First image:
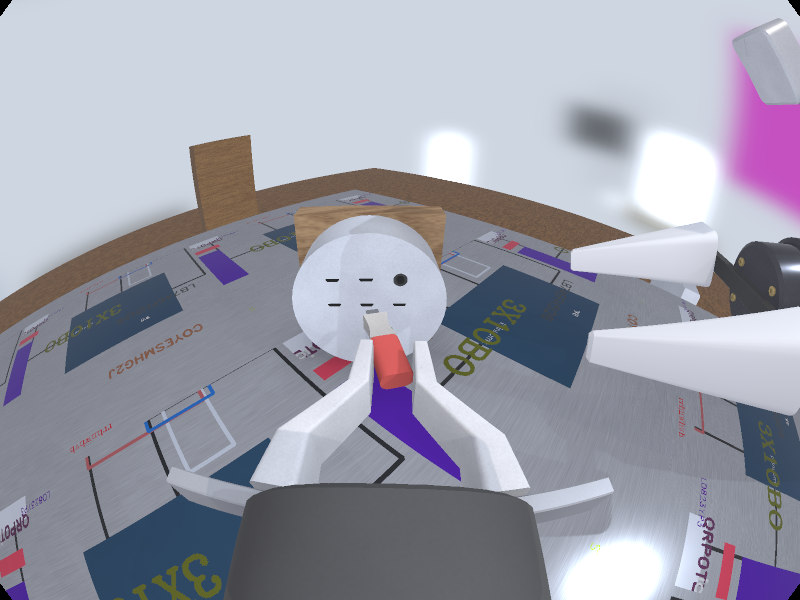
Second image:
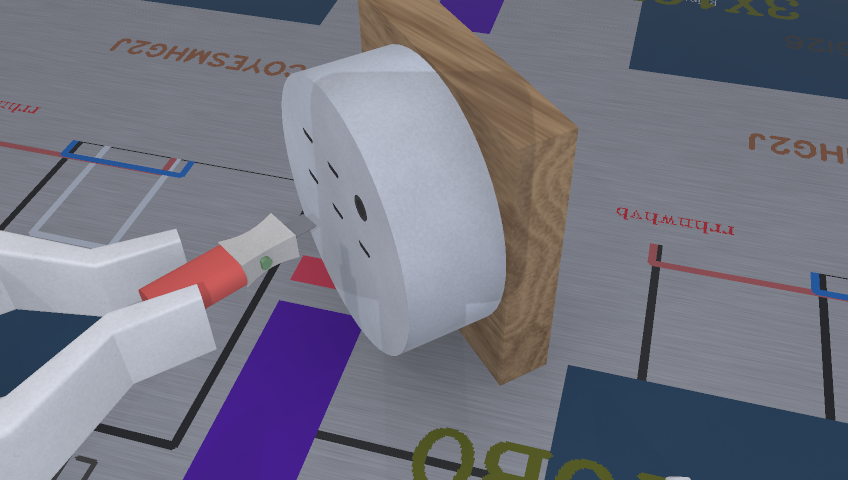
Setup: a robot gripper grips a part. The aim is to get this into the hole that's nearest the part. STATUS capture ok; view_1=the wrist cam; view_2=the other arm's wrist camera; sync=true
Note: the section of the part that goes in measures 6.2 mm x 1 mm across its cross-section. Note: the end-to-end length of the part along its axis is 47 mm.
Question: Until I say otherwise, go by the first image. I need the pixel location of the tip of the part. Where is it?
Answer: (371,310)

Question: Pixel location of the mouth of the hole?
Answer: (366,304)

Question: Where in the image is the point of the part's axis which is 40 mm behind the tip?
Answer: (392,367)

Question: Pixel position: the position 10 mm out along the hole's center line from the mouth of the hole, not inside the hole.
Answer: (366,316)

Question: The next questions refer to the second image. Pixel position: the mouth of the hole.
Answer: (337,211)

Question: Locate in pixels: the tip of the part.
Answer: (310,220)

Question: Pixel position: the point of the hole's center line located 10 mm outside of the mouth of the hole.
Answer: (304,223)

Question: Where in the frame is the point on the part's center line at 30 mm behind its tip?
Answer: (213,275)

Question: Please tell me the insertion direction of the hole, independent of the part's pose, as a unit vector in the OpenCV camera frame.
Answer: [0.88, -0.34, 0.34]

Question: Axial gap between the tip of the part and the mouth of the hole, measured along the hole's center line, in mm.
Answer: 9.1 mm

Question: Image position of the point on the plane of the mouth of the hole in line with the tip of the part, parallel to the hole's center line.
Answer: (341,209)

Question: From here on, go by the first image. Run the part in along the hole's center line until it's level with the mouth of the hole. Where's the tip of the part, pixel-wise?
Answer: (371,300)

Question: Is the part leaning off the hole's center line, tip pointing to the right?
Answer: No

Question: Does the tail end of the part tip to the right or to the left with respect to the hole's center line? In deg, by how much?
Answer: Right, 12 deg

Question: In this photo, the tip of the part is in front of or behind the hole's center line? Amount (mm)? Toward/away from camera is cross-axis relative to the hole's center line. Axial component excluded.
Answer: In front, 3.0 mm

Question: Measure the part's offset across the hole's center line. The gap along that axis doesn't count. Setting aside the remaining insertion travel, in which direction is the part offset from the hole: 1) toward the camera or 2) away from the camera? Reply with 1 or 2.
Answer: 1
